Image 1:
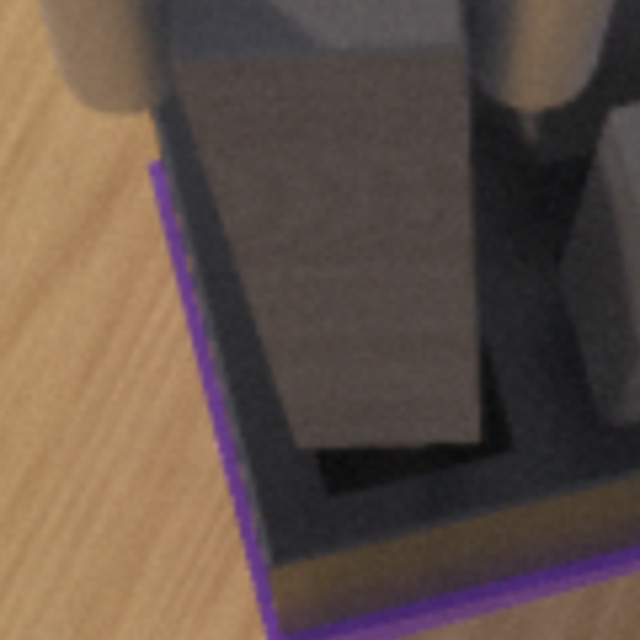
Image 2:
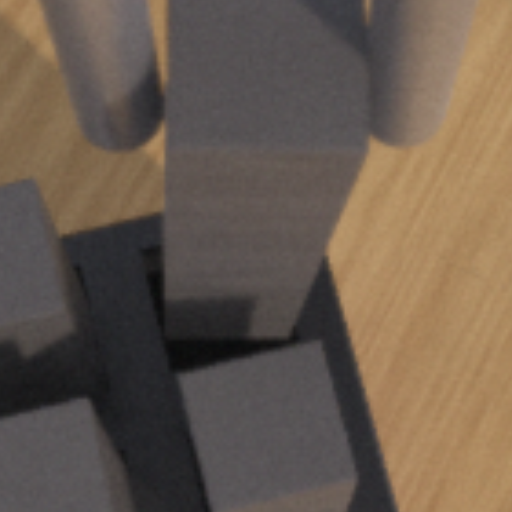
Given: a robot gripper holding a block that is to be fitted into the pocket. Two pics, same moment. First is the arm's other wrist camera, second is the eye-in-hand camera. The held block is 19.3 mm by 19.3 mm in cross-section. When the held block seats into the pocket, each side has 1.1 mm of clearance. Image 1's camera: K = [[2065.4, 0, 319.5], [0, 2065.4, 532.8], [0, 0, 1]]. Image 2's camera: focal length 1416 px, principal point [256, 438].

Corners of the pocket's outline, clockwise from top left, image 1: [278, 316], [465, 269], [516, 451], [326, 498]
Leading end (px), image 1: [386, 359]
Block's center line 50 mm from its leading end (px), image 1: [352, 155]
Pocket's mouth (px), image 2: [219, 295]
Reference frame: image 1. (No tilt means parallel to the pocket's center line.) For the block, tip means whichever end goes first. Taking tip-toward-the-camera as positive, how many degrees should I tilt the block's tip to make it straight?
-3.1 degrees
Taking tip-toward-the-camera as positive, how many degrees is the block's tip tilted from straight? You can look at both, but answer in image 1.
3.1 degrees
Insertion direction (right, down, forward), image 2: [0.01, 0.20, 0.98]
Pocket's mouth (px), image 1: [396, 383]
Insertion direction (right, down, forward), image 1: [0.01, 0.20, 0.98]
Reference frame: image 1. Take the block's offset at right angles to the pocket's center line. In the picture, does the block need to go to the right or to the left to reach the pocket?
It needs to go to the right.
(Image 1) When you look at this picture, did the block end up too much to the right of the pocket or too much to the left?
left
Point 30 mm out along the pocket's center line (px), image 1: [405, 299]
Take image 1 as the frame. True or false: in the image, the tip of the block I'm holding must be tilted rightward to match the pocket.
False
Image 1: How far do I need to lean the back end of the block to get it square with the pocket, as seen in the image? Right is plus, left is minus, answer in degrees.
4.8°
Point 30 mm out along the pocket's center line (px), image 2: [211, 232]
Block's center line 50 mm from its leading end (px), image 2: [245, 174]
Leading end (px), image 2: [225, 278]
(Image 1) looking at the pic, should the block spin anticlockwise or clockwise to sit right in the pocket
anticlockwise
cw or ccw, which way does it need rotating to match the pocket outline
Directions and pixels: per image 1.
ccw
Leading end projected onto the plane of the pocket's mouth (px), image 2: [227, 295]
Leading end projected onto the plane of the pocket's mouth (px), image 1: [385, 382]
